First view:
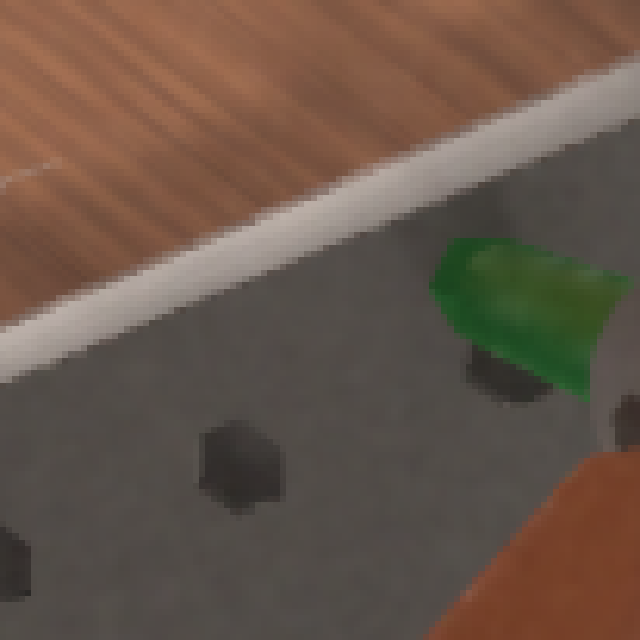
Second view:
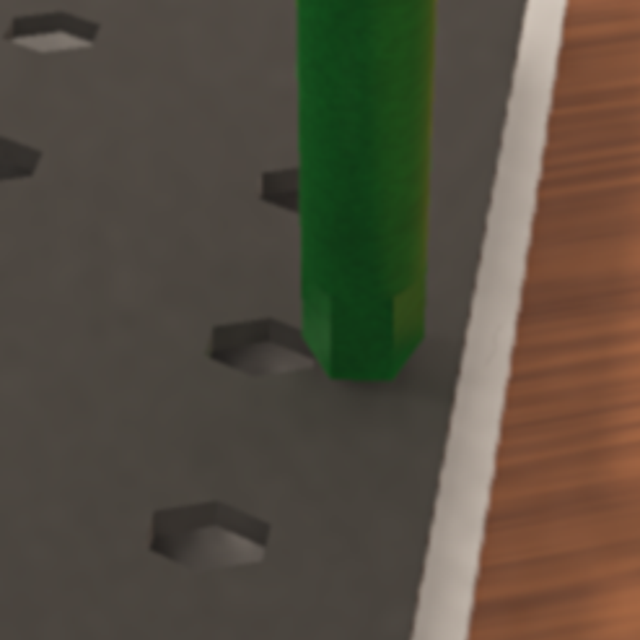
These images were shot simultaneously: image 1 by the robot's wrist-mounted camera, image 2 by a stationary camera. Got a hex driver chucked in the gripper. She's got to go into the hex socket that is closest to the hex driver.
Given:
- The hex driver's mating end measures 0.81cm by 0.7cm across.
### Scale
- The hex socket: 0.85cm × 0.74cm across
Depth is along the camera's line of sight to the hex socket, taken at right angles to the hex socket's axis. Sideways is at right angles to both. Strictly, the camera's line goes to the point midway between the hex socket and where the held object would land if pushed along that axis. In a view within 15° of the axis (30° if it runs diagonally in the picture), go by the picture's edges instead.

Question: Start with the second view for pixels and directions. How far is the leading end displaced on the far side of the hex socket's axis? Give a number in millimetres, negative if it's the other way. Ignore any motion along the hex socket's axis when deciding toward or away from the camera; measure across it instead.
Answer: -1.3
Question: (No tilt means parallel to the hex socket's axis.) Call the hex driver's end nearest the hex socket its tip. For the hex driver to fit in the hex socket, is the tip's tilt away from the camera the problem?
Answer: Yes
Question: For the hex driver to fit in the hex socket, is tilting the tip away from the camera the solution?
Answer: No
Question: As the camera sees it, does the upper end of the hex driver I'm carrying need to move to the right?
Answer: Yes
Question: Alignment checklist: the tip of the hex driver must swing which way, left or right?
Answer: left
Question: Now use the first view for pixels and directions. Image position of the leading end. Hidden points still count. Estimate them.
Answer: (477, 283)
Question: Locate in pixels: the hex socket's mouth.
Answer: (511, 359)
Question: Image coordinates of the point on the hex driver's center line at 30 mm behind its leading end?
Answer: (588, 331)
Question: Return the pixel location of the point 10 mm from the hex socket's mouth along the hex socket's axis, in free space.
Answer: (488, 403)
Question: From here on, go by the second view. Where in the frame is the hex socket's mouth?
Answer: (262, 346)
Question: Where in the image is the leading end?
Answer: (362, 341)
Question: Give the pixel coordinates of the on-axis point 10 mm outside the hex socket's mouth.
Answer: (270, 213)
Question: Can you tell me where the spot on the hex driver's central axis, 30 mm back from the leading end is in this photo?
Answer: (365, 49)
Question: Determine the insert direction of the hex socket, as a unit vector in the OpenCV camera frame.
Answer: [0.01, 0.84, 0.54]
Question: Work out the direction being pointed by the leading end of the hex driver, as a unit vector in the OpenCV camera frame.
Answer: [0.12, 0.51, 0.85]
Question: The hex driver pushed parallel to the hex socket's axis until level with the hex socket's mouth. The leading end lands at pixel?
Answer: (361, 362)
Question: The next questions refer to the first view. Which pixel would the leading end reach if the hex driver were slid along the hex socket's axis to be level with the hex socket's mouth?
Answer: (481, 277)
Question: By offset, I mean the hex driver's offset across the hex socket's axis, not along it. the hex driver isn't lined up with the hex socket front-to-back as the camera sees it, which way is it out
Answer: forward, toward the camera
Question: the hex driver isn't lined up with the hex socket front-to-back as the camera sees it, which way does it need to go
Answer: back, away from the camera
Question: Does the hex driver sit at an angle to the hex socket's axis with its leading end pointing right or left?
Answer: Left
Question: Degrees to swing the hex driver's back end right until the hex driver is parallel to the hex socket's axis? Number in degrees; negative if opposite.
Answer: -16
